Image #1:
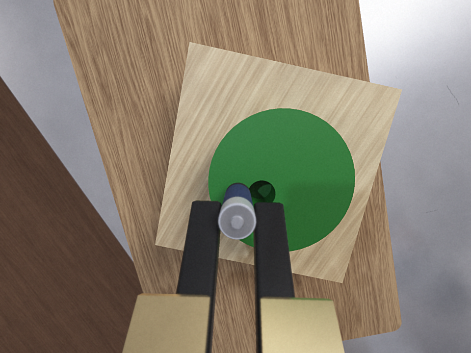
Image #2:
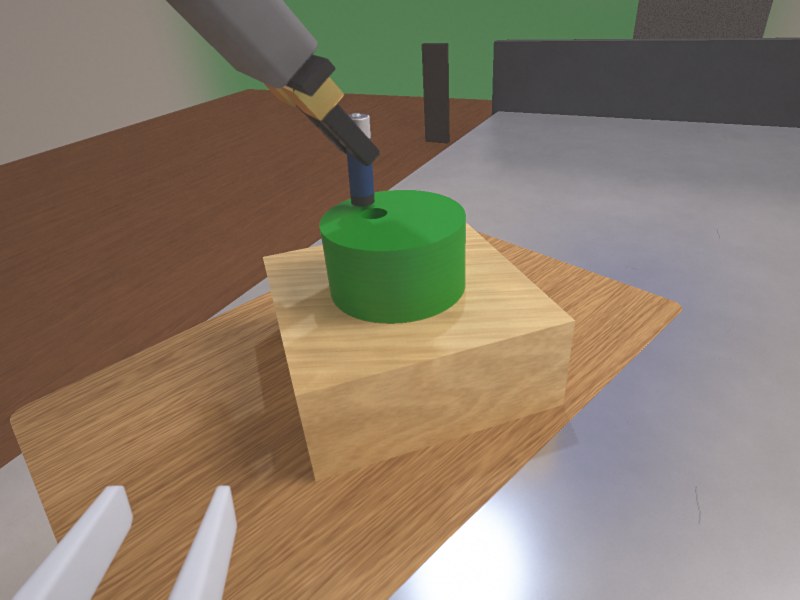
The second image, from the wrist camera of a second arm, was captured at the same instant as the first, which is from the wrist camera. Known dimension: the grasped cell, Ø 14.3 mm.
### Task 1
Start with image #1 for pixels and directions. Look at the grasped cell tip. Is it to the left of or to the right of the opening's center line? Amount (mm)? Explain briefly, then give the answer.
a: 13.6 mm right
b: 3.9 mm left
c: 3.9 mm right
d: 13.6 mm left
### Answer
Leading end at (237, 194), opening at (261, 194)
Gap along the axis ≈ 2.5 mm
Pushed straight in, it lands at (237, 193)
Its miss has a component of 23.7 px left
Scale that way ≈ 1.74 px/mm
Offset = 23.7 / 1.74 = 13.6 mm
Final answer: d
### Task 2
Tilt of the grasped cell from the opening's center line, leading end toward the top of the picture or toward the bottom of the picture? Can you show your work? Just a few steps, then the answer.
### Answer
Leading end at (237, 194)
50 mm back along its center line: (237, 221)
If it were straight, that would be at (237, 226)
The difference has a component of 4.4 px toward the top of the picture
At about 2.53 px/mm, that's 4.4 / 2.53 = 1.7 mm
Its tail end leans asin(1.7 / 50) = 2° that way, so its leading end points toward the bottom of the picture
Final answer: Down
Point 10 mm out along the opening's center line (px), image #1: (263, 198)
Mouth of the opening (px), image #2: (373, 213)
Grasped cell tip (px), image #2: (363, 202)
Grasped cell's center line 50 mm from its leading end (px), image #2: (356, 116)
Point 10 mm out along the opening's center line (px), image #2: (372, 197)
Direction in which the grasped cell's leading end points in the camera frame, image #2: [0.04, 0.85, 0.53]
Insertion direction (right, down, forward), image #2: [0.07, 0.84, 0.54]
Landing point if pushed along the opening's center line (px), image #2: (363, 206)
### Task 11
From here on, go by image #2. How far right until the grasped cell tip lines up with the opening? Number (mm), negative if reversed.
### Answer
5.7
